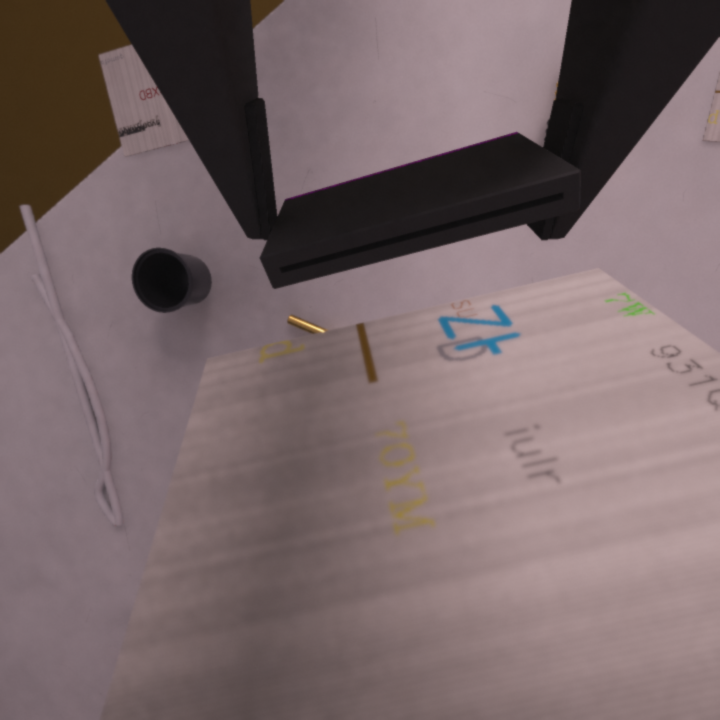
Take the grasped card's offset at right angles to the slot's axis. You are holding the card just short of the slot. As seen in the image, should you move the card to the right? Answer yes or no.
Yes
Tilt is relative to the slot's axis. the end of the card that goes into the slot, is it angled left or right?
left
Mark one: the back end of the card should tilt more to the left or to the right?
left
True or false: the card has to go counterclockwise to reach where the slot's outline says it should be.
True.
